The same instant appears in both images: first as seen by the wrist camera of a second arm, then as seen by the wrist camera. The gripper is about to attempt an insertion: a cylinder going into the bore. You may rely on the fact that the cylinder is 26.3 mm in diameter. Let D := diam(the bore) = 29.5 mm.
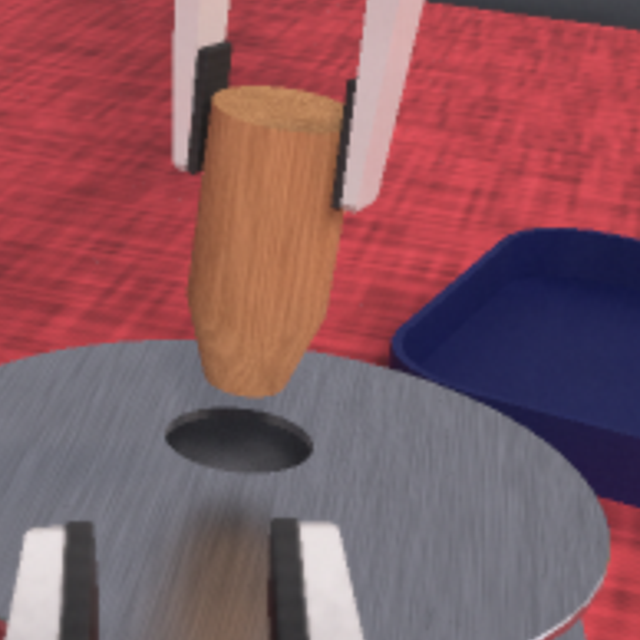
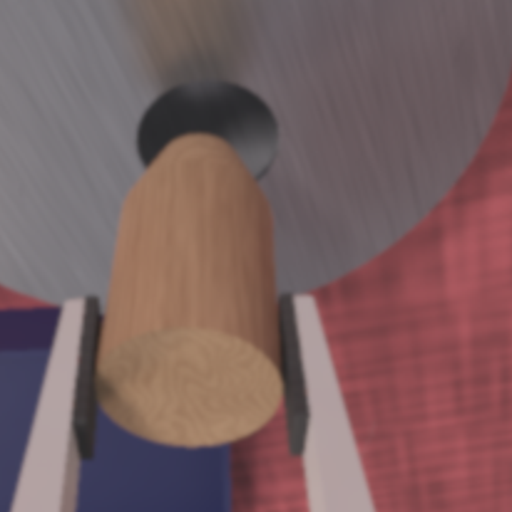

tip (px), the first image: (244, 378)
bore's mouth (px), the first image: (239, 439)
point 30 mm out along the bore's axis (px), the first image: (254, 296)
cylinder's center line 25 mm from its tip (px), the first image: (263, 256)
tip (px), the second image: (199, 169)
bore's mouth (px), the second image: (208, 142)
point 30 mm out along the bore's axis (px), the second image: (212, 239)
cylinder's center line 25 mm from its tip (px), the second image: (195, 258)
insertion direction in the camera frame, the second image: [-0.02, -0.68, 0.73]
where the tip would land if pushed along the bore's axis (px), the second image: (198, 124)
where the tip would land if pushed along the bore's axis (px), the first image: (237, 450)
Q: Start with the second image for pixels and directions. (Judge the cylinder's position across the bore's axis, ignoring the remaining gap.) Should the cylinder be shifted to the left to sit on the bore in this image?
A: No
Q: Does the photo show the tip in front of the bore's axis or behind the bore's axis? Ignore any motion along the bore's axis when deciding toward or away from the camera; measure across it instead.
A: in front
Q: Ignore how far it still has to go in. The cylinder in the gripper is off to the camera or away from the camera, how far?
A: To the camera, 4.6 mm.
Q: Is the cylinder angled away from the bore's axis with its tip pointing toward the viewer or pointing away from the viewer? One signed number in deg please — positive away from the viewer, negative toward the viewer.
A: +1
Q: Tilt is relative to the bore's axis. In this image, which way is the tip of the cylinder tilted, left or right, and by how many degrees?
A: Right, 3 degrees
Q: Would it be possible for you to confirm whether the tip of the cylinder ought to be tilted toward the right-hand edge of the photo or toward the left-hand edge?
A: It ought to be tilted toward the left-hand edge.
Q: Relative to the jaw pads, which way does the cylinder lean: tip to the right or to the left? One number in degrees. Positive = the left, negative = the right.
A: -3
